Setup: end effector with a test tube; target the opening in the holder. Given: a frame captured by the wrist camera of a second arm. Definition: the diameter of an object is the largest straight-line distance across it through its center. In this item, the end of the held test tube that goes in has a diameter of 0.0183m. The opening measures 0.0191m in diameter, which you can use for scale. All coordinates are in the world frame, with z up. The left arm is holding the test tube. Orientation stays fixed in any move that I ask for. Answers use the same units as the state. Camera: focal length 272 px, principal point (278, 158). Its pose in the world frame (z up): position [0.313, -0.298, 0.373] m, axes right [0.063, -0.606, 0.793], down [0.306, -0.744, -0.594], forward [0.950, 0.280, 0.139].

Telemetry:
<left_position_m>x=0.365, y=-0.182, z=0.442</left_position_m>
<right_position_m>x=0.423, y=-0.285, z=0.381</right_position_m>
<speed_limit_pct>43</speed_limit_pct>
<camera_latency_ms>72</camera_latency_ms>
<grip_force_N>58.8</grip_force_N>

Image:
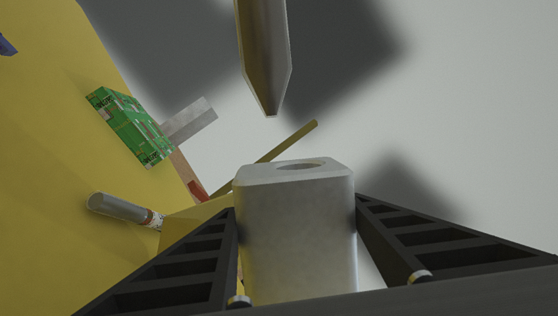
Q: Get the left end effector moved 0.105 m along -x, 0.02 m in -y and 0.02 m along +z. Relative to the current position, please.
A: x=-0.105, y=-0.020, z=0.020
